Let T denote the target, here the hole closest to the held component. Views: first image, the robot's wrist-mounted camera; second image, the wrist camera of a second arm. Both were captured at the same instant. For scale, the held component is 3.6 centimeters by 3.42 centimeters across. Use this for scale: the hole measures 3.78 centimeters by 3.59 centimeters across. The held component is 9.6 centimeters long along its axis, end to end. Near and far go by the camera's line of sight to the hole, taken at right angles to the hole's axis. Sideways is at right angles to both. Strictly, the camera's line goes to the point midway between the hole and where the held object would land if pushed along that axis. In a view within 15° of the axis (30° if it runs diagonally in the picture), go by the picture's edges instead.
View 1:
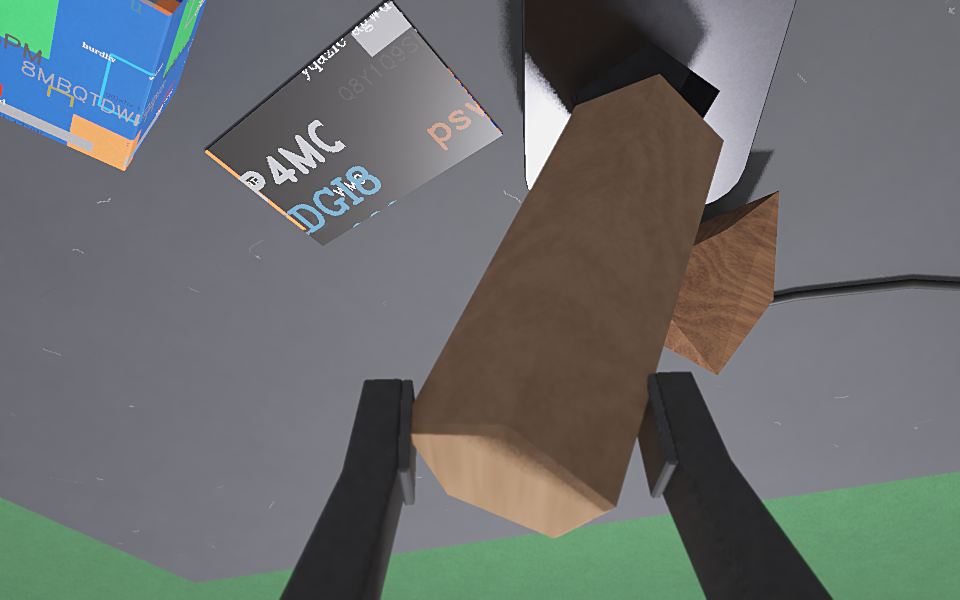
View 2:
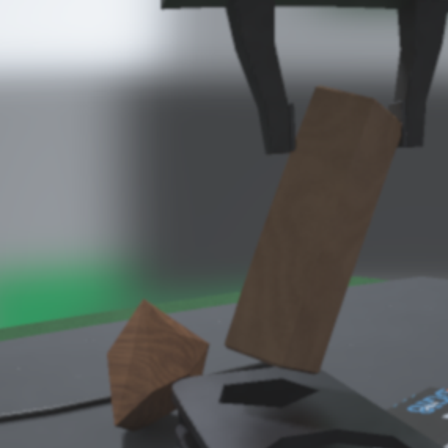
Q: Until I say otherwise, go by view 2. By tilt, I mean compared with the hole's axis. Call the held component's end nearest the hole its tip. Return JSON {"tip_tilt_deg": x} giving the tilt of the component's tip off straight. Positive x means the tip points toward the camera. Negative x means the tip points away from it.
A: {"tip_tilt_deg": 8.2}

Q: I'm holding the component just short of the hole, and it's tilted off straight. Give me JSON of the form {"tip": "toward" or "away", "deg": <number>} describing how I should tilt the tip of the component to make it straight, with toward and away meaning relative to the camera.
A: {"tip": "away", "deg": 8.2}

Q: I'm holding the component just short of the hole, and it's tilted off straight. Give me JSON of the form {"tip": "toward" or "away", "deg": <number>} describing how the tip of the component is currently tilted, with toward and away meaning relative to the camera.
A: {"tip": "toward", "deg": 8.2}

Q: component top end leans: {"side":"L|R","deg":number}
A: {"side":"R","deg":20.0}

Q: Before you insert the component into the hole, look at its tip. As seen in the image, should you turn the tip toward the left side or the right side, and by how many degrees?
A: The right side, 20.0 degrees

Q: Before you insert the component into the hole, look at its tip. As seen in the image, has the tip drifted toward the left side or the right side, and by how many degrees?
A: The left side, 20.0 degrees

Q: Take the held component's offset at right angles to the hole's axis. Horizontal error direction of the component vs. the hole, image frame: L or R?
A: R

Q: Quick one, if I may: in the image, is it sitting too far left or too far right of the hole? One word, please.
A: right
